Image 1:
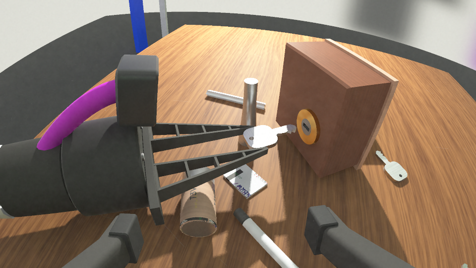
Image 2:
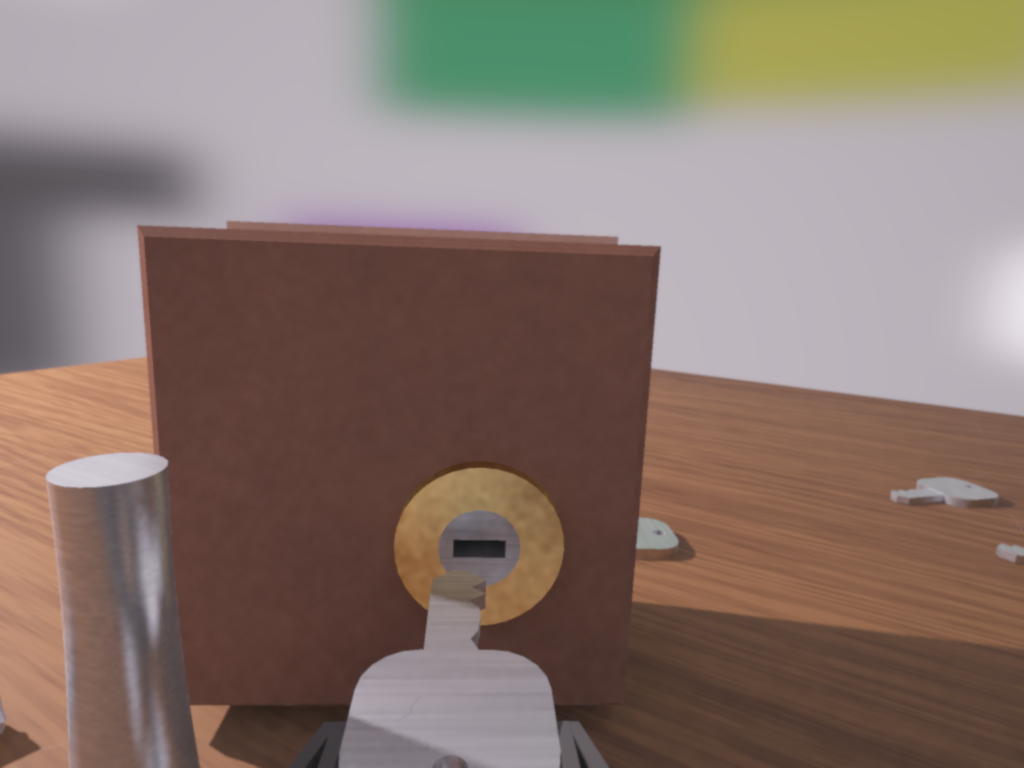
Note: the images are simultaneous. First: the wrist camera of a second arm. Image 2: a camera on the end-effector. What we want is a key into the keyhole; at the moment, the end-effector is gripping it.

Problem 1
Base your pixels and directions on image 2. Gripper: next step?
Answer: Tilt the key's rear end 4 deg towards the camera, pivoting on its tip. Shift the key 0.34 cm right and 0.10 cm towards the camera. Then push it straight in.
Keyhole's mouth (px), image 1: (306, 127)
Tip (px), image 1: (295, 127)
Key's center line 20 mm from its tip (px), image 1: (274, 133)
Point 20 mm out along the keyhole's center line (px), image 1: (286, 131)
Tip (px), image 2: (459, 577)
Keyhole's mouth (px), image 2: (479, 548)
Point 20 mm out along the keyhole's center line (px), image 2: (480, 608)
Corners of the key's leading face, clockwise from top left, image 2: (451, 570), (467, 570), (467, 584), (451, 584)
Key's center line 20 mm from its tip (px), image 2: (455, 657)
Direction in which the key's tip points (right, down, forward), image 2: [-0.05, -0.28, 0.96]
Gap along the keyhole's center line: 0.87 cm
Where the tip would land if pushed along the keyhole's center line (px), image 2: (460, 553)
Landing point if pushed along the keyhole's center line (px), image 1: (303, 125)
